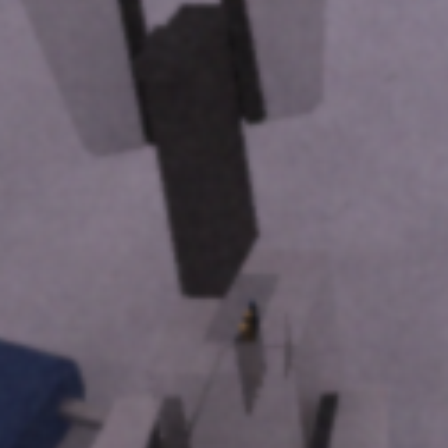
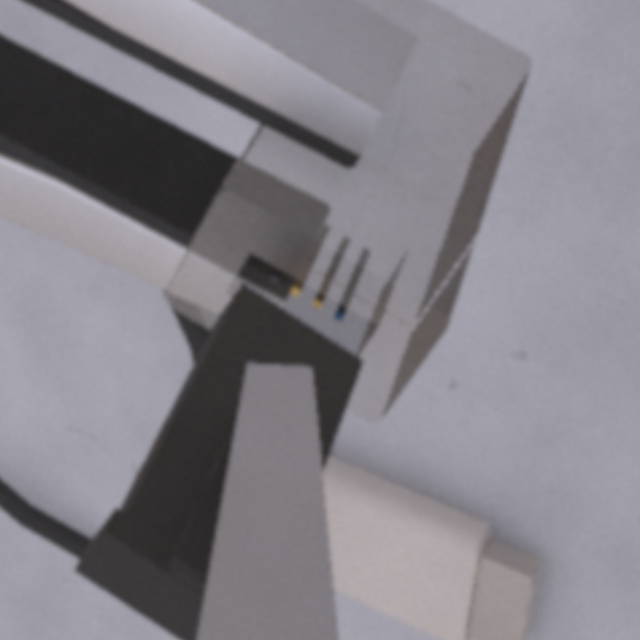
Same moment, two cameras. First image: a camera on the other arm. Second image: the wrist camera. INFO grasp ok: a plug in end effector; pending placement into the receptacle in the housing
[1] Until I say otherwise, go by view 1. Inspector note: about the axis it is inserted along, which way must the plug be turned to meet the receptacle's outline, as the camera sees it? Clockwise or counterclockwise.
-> counterclockwise
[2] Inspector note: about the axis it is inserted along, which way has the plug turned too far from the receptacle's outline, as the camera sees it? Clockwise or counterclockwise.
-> clockwise
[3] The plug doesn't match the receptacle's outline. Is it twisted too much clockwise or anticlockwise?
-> clockwise
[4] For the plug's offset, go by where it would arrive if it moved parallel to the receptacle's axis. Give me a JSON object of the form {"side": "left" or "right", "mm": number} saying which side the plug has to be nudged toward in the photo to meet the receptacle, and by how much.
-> {"side": "right", "mm": 1.4}
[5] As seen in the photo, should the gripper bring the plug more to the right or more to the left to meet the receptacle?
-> It should bring it more to the right.
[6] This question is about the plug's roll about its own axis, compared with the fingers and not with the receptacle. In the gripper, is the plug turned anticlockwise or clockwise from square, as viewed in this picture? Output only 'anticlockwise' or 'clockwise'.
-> clockwise
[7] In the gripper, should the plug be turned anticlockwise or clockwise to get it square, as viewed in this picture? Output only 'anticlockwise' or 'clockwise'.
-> anticlockwise
